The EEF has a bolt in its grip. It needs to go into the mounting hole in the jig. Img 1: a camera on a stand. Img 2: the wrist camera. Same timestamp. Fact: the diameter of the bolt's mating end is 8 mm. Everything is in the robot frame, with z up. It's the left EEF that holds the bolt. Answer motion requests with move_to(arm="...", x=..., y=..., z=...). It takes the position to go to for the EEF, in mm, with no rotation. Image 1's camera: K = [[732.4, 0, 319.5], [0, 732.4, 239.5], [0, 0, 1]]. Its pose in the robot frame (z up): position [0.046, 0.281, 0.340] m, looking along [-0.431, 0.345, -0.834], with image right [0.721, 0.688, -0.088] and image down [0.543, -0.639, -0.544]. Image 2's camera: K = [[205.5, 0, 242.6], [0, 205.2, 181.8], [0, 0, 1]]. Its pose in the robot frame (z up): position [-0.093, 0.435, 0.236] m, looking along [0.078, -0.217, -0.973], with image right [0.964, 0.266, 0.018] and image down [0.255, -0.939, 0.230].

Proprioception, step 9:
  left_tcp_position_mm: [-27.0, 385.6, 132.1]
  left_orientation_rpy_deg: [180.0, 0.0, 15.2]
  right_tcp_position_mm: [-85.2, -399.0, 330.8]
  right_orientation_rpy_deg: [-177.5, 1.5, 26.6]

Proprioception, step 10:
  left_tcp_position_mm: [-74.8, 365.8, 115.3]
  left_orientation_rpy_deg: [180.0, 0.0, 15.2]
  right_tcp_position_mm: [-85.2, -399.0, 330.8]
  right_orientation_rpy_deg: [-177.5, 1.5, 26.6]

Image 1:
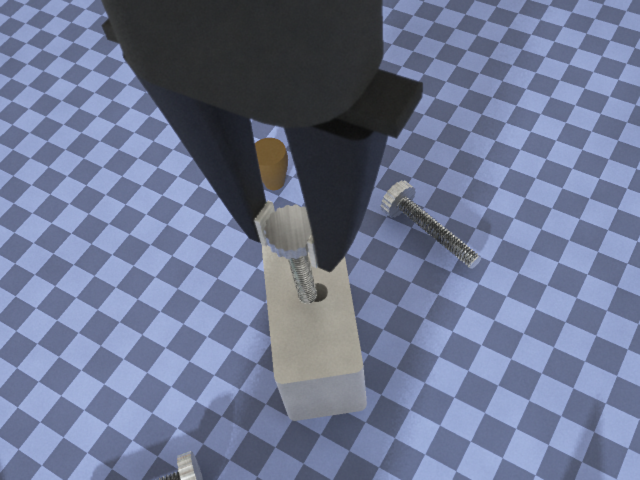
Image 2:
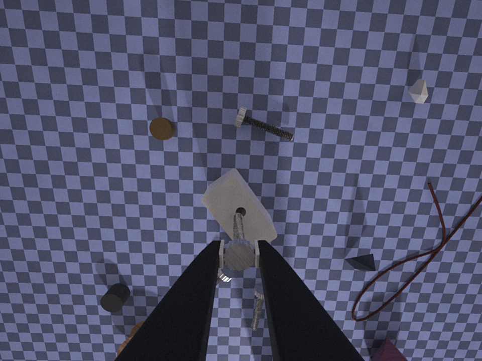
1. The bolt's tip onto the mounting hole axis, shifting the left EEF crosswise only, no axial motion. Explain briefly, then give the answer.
Now at [-74.8, 365.8, 115.3]
Move by [1.3, 4.2, 0.0]
x: -74.8 + 1.3 = -73.5
y: 365.8 + 4.2 = 370.0
z: 115.3 + 0.0 = 115.3
Answer: move_to(arm="left", x=-73.5, y=370.0, z=115.3)

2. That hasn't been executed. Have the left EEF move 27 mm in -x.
move_to(arm="left", x=-101.8, y=365.8, z=115.3)
